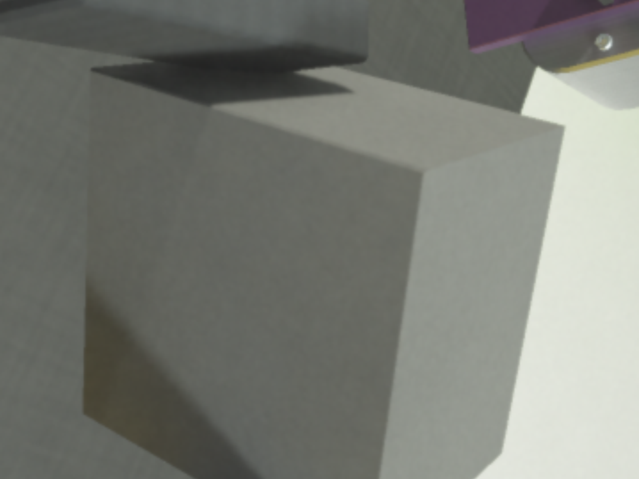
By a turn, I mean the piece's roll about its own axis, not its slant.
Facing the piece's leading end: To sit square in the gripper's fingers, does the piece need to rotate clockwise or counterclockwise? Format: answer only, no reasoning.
Clockwise
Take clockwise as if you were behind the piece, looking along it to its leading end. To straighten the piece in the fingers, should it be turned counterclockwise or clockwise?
Counterclockwise
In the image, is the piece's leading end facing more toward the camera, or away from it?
Away
